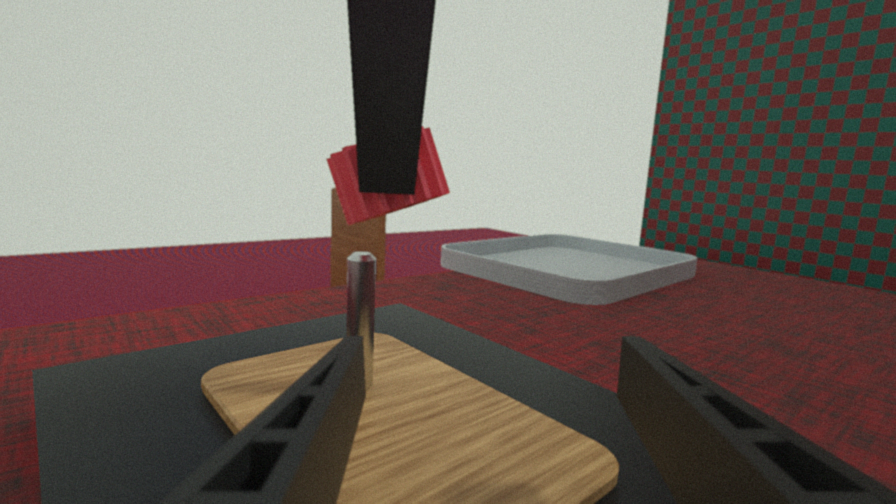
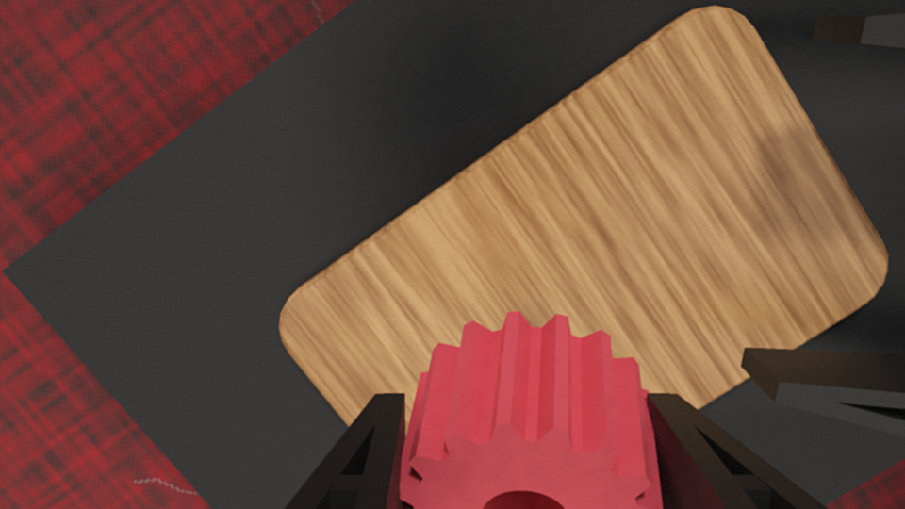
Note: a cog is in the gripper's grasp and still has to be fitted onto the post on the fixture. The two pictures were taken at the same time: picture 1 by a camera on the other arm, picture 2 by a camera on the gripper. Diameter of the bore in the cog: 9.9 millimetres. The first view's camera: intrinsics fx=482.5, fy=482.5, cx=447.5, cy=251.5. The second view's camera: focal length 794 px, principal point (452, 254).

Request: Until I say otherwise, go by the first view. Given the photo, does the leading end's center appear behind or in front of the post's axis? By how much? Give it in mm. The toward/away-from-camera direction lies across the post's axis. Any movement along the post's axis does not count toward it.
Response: 3.1 mm behind
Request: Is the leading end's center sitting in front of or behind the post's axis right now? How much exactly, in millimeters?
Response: 3.1 mm behind
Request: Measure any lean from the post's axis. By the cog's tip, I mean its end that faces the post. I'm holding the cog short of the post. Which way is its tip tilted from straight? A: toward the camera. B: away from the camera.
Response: A
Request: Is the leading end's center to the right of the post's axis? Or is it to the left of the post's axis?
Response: right
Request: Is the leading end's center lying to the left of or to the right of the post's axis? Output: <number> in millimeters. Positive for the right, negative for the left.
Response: 10.0
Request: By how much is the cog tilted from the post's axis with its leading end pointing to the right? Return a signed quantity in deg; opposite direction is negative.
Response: 20
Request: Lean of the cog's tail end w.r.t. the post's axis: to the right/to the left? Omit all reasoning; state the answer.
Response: left
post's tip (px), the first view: (361, 253)
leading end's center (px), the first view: (399, 209)
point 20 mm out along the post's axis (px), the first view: (363, 179)
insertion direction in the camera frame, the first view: [-0.05, 0.98, 0.18]
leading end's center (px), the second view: (531, 402)
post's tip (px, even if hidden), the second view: (545, 429)
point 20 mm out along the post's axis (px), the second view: (564, 502)
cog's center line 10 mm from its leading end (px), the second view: (528, 461)
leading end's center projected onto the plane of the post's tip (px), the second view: (523, 366)
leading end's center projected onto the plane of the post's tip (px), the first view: (398, 252)
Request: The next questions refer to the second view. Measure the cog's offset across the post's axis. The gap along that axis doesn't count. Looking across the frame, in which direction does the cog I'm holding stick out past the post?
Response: To the left.
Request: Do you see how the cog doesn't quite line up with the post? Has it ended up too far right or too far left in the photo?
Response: It's ended up too far left.
